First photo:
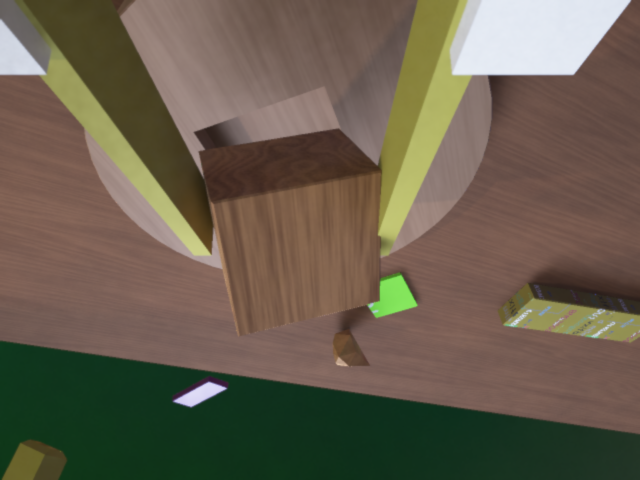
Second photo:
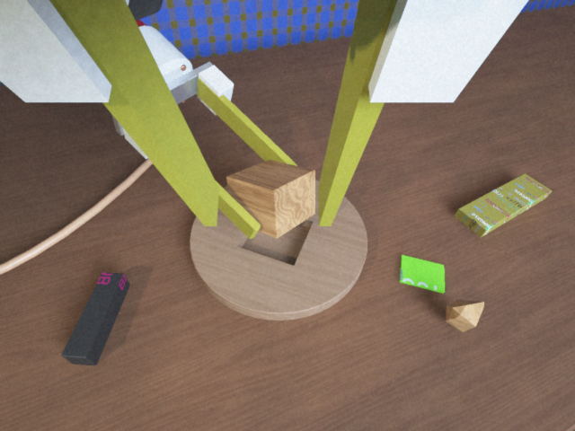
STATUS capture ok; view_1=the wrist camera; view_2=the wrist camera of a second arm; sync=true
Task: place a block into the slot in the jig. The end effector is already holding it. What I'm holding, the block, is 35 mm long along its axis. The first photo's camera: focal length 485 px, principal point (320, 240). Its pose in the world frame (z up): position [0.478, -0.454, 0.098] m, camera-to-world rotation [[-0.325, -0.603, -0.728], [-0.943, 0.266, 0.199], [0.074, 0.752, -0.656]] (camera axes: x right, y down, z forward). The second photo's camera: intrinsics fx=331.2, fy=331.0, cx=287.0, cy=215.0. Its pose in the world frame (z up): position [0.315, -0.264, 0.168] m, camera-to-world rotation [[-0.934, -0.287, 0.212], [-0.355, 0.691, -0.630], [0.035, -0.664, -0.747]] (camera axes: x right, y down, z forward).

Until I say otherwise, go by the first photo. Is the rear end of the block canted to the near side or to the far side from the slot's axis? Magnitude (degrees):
Near side, 17°
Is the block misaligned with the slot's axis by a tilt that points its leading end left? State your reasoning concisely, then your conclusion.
Leading end at (277, 202)
30 mm back along its center line: (302, 249)
If it were straight, that would be at (279, 275)
The difference has a component of 22.9 px right
At about 3.58 px/mm, that's 22.9 / 3.58 = 6.4 mm
Its rear end leans asin(6.4 / 30) = 12° that way, so its leading end points left
So: Yes
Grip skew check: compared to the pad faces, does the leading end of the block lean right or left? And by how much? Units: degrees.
Left, 17°
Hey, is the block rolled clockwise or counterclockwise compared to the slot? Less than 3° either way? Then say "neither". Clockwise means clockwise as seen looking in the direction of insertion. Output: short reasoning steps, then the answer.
Across its leading end, its midline runs from (212, 214) to (339, 190)
Matched to the slot, that would run from (220, 232) to (335, 172)
So it's rolled about 19° clockwise
So: Clockwise
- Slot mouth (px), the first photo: (284, 161)
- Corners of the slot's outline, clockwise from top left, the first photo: (193, 132), (324, 86), (362, 187), (252, 220)
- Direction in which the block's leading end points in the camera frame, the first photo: [-0.29, -0.50, 0.81]
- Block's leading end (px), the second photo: (274, 217)
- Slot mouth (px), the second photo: (276, 233)
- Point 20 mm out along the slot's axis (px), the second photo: (276, 216)
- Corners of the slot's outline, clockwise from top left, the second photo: (261, 205), (313, 221), (294, 265), (237, 246)
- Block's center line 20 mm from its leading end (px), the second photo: (272, 192)
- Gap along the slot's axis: 20.9 mm
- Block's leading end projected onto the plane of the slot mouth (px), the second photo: (274, 235)
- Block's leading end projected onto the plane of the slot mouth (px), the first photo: (276, 160)
